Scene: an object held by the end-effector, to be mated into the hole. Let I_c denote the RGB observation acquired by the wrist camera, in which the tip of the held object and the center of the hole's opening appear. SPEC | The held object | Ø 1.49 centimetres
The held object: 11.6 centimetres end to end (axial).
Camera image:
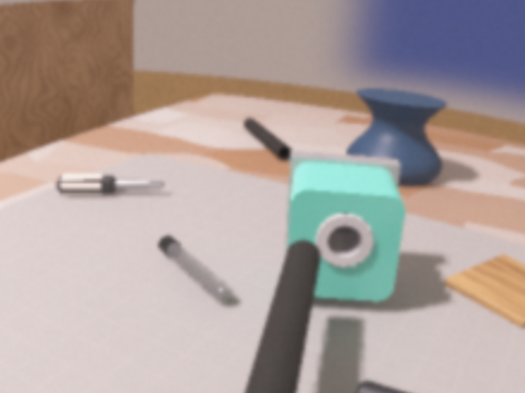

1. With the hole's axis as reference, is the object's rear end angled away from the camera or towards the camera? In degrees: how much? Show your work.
Tip at [303, 255]
50 mm back along its center line: [288, 321]
If it were straight, that would be at [301, 320]
The difference has a component of 1.4 px away from the camera
At about 2.46 px/mm, that's 1.4 / 2.46 = 0.6 mm
Its rear end leans asin(0.6 / 50) = 1° that way, so its tip points towards the camera
Answer: Away, 1°

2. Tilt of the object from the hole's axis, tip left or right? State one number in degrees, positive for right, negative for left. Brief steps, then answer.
Tip at [303, 255]
50 mm back along its center line: [288, 321]
If it were straight, that would be at [301, 320]
The difference has a component of 13.2 px left
At about 2.93 px/mm, that's 13.2 / 2.93 = 4.5 mm
Its rear end leans asin(4.5 / 50) = 5° that way, so its tip points right
Answer: 5

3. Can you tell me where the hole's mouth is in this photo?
[344, 241]

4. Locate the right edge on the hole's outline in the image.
[362, 241]

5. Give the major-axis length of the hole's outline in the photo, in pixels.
35 px

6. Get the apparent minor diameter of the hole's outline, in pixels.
32 px

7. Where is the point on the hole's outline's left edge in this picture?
[327, 242]

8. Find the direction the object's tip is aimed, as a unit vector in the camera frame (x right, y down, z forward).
[0.12, -0.47, 0.87]

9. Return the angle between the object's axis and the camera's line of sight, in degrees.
28°

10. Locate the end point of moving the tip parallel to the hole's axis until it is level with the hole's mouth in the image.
[304, 241]
